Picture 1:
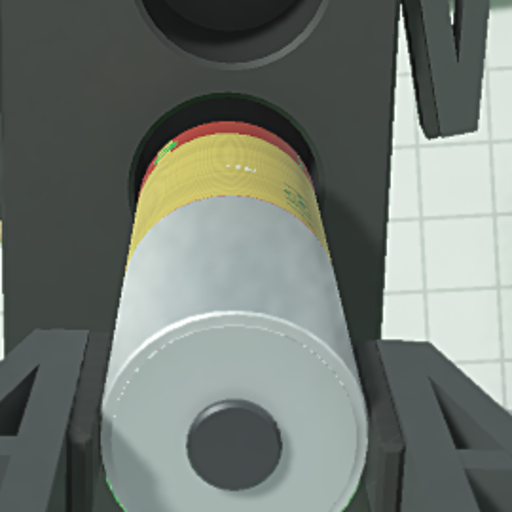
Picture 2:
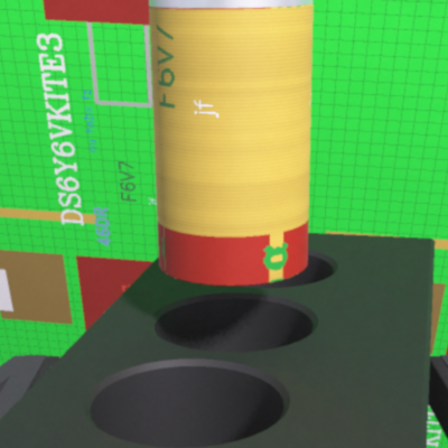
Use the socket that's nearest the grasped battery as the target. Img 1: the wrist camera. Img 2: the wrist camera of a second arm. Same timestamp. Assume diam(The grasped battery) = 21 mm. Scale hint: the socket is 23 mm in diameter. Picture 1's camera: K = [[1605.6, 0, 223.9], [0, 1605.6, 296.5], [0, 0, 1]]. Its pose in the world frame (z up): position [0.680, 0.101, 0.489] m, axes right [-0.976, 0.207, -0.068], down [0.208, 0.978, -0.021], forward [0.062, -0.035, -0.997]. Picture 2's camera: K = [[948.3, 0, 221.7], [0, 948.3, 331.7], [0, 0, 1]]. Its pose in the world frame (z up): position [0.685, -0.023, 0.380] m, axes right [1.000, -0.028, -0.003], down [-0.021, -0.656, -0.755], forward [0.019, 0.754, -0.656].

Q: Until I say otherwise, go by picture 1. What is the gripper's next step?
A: It's lined up and straight, so slide it straight in.
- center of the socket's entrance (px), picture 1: [226, 190]
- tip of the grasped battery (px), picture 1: [227, 207]
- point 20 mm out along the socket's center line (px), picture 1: [228, 234]
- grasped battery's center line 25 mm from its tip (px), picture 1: [229, 269]
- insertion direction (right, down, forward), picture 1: [-0.01, -0.31, 0.95]
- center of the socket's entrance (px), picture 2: [233, 320]
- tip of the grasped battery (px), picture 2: [233, 264]
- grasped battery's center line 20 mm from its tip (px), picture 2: [231, 121]
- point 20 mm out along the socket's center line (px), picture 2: [232, 183]
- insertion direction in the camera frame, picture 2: [0.01, 0.93, 0.36]
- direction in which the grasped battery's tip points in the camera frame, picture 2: [0.01, 0.93, 0.36]
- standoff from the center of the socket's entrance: 8.4 mm
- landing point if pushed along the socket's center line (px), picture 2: [233, 320]
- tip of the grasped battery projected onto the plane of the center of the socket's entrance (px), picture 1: [226, 190]

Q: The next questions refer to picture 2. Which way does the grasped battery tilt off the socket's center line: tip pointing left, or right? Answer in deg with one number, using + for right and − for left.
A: 0

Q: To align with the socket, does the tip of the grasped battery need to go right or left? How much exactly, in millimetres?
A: 0.0 mm

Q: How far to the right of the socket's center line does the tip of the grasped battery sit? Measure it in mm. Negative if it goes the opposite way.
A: 0.0
